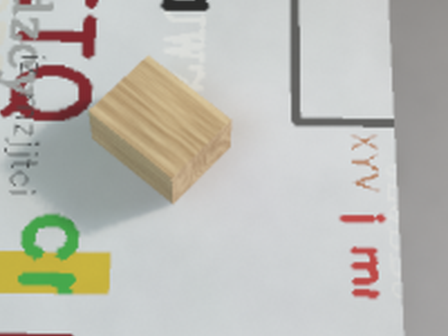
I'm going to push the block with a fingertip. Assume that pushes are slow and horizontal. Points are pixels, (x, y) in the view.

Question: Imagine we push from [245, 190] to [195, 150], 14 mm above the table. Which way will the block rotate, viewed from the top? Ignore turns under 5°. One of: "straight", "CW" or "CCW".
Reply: straight
